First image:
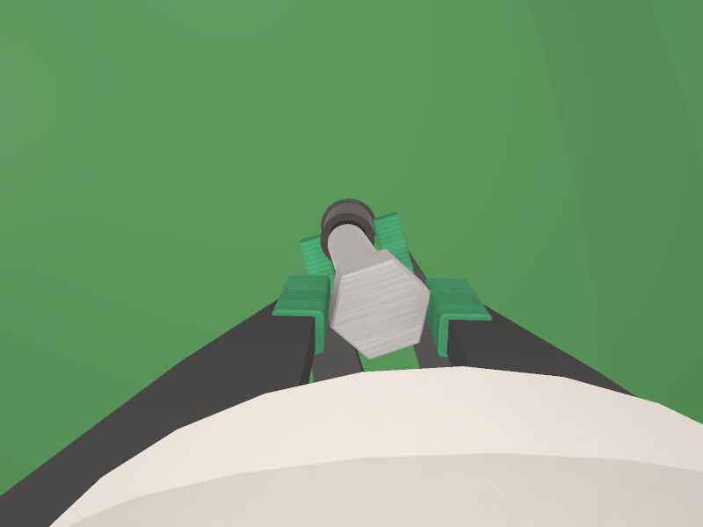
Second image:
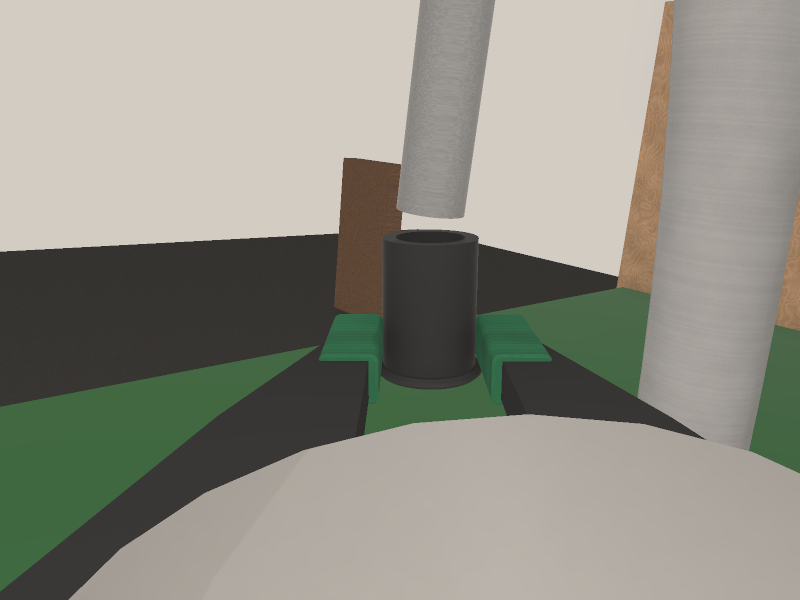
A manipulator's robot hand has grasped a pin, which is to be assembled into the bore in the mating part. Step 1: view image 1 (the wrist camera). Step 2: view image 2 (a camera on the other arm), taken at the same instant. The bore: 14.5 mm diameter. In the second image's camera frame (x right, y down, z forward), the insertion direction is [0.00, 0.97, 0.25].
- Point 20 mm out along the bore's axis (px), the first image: (346, 251)
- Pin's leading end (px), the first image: (347, 243)
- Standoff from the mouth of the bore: 5.2 mm

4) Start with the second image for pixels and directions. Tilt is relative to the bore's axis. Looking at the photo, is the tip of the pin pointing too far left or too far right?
It's pointing too far left.

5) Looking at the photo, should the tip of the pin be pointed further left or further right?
It should be pointed further right.
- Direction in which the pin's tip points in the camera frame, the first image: [-0.10, -0.22, 0.97]
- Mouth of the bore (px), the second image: (430, 236)
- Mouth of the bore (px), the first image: (347, 240)
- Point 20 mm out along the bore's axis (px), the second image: (431, 137)
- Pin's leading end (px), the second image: (430, 211)
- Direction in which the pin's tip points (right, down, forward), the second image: [-0.11, 0.95, 0.28]

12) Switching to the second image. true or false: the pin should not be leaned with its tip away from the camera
true

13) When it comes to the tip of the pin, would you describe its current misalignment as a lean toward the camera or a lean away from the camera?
Away
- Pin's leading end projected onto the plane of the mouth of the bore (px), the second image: (429, 237)
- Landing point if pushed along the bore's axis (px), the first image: (347, 240)
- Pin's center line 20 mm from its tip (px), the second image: (443, 110)
